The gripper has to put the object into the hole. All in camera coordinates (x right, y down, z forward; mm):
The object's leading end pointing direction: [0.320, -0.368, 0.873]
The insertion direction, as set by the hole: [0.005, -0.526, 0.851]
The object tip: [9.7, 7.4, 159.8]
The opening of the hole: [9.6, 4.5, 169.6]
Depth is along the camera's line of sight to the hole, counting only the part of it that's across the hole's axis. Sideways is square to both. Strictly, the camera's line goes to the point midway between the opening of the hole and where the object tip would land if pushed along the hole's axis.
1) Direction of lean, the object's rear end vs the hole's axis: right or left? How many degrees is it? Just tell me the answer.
Left, 17.4°
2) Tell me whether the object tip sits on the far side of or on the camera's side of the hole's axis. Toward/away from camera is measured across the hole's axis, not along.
Camera's side
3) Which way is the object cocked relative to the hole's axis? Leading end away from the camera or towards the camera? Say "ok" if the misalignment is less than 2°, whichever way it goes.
Away
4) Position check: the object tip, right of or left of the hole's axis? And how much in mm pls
0 mm
